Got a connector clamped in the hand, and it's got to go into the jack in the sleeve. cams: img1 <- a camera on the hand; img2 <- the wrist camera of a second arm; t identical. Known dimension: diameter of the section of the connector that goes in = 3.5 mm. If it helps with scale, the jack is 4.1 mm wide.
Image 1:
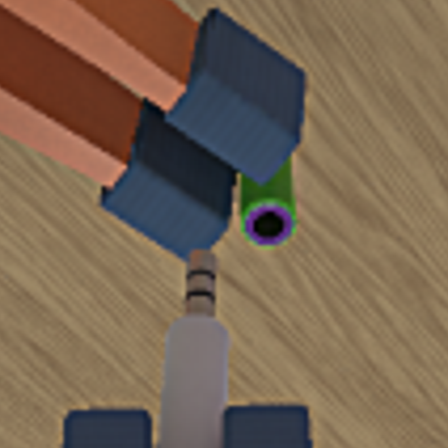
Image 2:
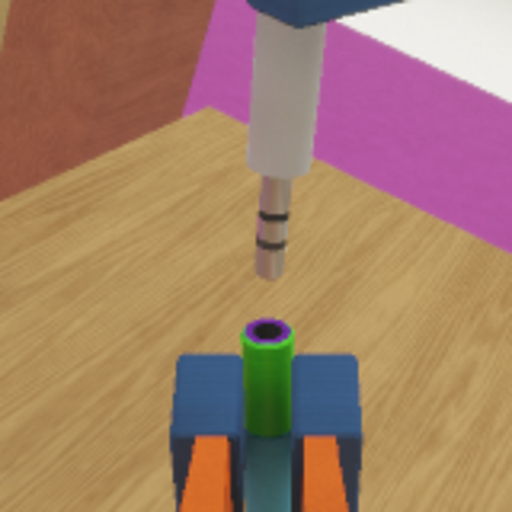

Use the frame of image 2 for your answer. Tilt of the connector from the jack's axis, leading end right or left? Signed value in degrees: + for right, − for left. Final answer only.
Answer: -5

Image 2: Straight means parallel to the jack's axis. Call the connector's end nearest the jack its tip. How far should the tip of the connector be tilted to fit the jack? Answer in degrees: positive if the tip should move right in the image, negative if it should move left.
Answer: +5°

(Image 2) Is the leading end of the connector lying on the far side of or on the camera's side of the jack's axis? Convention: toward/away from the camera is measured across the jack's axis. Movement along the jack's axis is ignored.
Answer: Camera's side

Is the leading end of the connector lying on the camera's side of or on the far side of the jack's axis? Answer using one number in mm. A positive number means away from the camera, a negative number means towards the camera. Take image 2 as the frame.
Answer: -10
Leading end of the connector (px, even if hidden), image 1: [202, 257]
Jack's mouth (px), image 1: [268, 225]
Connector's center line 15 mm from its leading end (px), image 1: [197, 344]
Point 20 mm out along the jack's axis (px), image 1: [276, 322]
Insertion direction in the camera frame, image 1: [-0.01, -0.71, 0.70]
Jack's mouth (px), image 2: [267, 331]
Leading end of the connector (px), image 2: [268, 274]
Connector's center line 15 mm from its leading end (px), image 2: [279, 155]
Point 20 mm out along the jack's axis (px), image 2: [265, 192]
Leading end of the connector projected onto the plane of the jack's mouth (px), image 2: [269, 376]
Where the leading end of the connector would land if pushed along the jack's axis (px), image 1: [201, 188]

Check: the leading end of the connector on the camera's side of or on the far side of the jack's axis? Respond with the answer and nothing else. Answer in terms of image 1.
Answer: Camera's side
